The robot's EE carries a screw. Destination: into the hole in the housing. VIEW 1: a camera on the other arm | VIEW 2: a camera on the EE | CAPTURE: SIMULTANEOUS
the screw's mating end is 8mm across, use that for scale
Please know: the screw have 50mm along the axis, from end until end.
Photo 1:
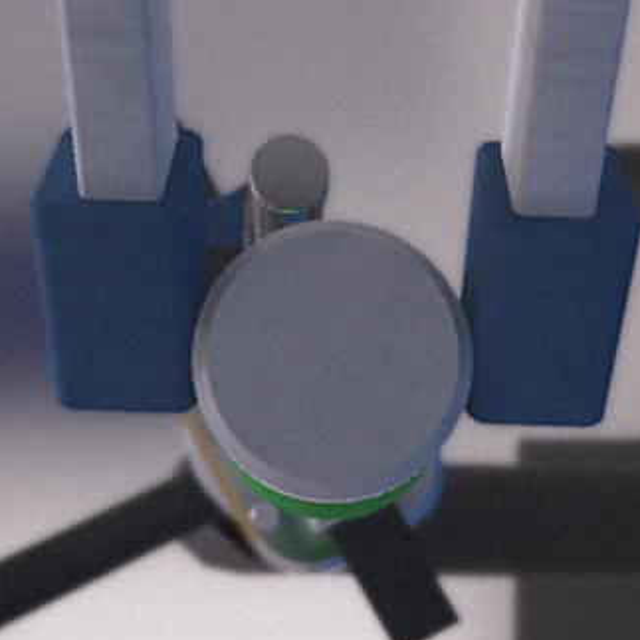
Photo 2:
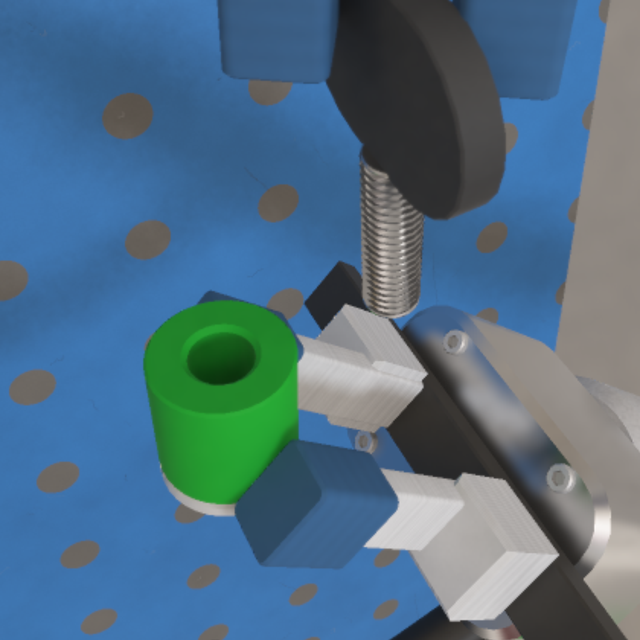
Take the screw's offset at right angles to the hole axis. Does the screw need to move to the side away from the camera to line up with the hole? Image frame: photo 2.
No
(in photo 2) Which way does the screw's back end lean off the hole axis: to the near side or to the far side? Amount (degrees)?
6° to the near side
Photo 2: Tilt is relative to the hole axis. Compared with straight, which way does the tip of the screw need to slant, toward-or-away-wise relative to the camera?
Toward the camera
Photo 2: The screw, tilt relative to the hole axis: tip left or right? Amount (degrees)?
3° right
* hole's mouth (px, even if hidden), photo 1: (331, 408)
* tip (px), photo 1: (289, 171)
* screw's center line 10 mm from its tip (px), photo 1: (284, 213)
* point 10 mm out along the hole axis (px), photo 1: (330, 423)
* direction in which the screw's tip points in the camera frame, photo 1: [0.09, -0.10, -0.99]
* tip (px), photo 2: (391, 296)
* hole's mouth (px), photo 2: (221, 354)
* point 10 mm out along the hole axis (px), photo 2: (216, 301)
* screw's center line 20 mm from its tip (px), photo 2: (393, 193)
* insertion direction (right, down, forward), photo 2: [-0.05, 0.74, 0.67]
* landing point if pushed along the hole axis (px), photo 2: (388, 321)
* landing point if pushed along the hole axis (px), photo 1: (288, 152)
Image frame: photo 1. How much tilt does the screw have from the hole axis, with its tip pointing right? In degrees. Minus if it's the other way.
4
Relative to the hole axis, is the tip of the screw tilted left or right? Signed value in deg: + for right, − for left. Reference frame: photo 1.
4
